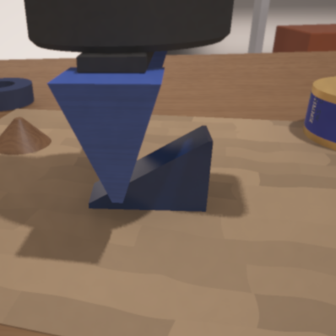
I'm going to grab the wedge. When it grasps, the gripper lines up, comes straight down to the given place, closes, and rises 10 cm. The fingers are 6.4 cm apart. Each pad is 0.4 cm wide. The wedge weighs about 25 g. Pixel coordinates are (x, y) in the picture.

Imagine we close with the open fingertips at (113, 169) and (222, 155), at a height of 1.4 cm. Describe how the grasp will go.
It slips out as the fingers close.
